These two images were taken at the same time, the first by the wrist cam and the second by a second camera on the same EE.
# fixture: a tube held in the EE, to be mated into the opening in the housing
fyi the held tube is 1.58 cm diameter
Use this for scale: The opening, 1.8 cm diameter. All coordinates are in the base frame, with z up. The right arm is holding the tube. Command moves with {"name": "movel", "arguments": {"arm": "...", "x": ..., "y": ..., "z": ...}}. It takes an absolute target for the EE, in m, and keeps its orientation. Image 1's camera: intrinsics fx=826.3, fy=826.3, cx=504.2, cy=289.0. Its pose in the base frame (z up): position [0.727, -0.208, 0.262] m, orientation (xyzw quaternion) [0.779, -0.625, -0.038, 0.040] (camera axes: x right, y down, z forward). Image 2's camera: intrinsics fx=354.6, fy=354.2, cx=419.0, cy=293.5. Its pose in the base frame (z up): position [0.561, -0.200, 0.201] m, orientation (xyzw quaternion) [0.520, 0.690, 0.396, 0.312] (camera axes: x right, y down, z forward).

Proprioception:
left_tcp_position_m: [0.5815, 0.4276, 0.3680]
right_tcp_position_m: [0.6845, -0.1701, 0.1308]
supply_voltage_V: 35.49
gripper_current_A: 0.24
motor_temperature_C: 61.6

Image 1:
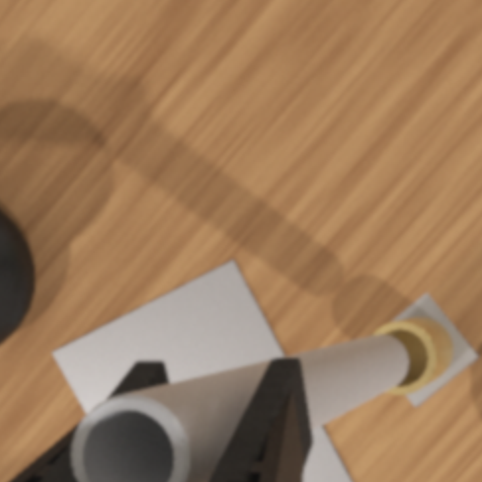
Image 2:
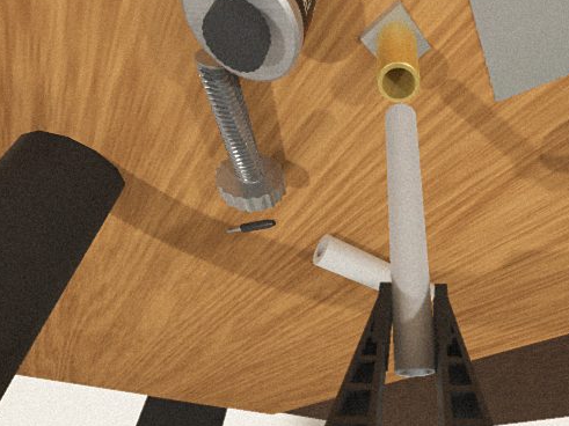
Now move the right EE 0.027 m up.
{"name": "movel", "arguments": {"arm": "right", "x": 0.6845, "y": -0.1701, "z": 0.1578}}
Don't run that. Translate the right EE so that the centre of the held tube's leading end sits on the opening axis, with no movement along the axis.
{"name": "movel", "arguments": {"arm": "right", "x": 0.6836, "y": -0.1703, "z": 0.1309}}
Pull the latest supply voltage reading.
35.49 V
